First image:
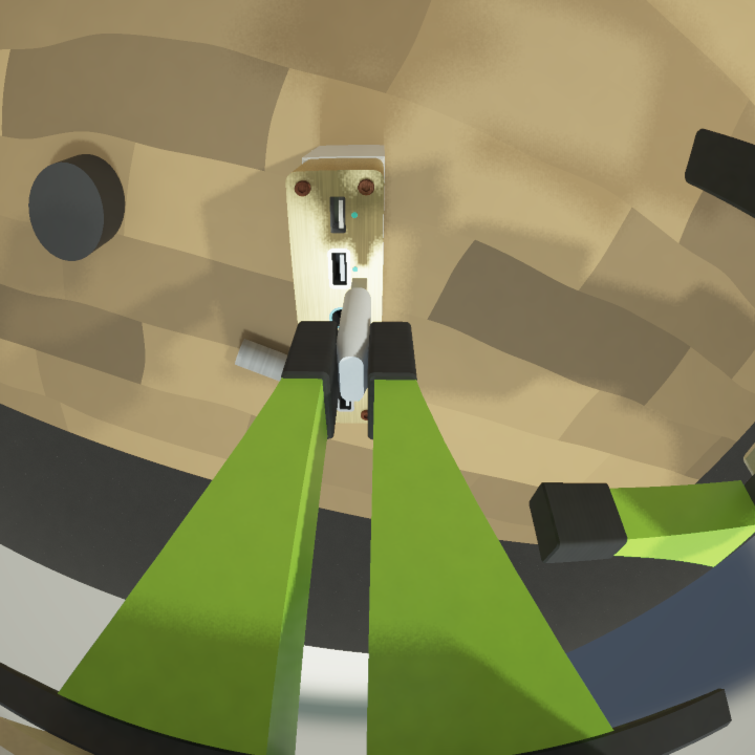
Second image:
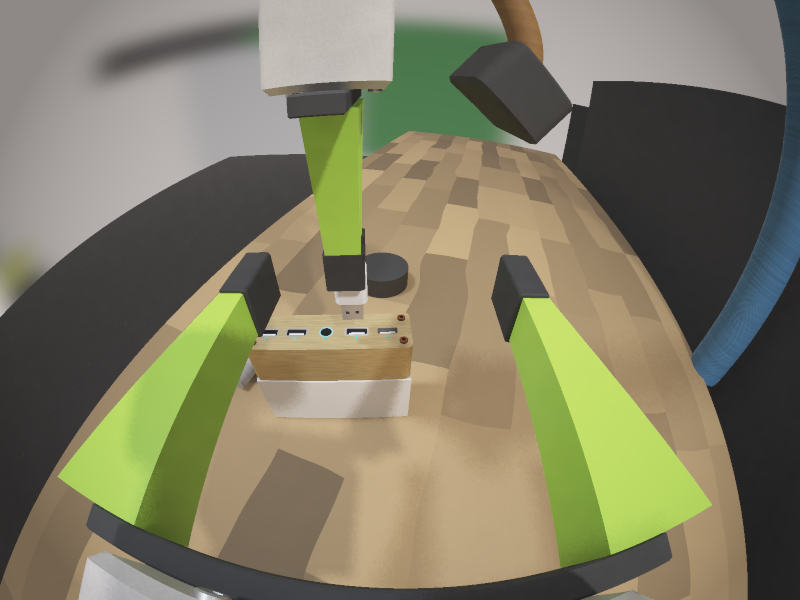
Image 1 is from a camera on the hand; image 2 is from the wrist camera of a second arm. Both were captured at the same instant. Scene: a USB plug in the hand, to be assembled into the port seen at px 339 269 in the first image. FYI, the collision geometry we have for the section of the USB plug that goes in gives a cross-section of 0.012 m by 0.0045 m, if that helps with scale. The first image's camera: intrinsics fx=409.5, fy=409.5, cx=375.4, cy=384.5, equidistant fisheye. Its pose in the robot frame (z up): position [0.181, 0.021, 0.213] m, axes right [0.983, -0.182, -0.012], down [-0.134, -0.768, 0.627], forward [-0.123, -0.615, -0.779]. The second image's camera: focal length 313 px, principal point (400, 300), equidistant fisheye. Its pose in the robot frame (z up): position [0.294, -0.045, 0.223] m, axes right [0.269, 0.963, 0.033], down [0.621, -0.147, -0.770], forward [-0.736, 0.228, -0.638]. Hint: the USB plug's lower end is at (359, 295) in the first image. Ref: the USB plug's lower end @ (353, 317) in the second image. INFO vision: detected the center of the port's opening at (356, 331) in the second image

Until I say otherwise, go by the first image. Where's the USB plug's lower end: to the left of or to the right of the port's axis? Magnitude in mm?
Right, 7.8 mm

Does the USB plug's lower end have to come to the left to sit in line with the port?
Yes

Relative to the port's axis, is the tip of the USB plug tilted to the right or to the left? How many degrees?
0°

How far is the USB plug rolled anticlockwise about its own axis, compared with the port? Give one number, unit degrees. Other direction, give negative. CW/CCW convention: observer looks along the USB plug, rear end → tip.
0

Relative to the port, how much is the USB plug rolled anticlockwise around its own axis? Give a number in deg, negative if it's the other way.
0

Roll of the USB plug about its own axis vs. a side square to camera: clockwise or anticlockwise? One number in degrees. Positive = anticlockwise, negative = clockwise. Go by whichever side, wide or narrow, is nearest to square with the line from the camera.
6
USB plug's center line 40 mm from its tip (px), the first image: (351, 377)
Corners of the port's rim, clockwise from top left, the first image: (331, 252), (346, 251), (347, 285), (332, 285)
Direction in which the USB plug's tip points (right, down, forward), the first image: [0.01, -0.63, 0.78]
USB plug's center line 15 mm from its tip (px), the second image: (351, 296)
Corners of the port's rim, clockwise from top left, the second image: (346, 328), (366, 328), (366, 334), (346, 334)
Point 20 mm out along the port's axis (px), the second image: (354, 307)
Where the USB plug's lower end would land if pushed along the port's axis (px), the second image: (355, 340)
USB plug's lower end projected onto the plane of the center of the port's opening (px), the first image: (362, 270)

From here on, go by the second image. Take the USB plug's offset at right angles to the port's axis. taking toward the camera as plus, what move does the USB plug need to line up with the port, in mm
-7.7 mm

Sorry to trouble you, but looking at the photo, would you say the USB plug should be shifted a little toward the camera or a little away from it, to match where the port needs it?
away
